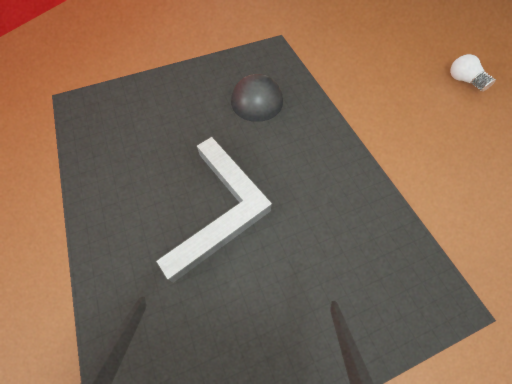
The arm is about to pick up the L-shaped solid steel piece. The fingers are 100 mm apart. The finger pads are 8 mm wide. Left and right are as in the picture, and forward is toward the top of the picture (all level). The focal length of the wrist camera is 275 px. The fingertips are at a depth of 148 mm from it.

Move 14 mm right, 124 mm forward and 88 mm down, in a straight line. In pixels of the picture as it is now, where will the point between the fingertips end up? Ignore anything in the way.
(260, 183)

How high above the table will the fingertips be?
-6 mm

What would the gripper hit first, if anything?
The table
